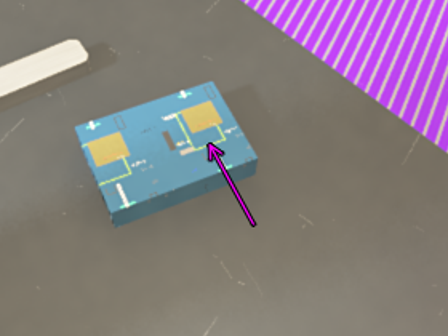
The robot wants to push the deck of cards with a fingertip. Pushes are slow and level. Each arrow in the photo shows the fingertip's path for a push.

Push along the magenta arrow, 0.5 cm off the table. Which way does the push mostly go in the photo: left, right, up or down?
up

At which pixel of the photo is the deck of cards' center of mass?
[166, 151]

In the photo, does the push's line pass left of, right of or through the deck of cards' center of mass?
Right of it

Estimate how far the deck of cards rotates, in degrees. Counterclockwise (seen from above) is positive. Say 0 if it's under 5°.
27
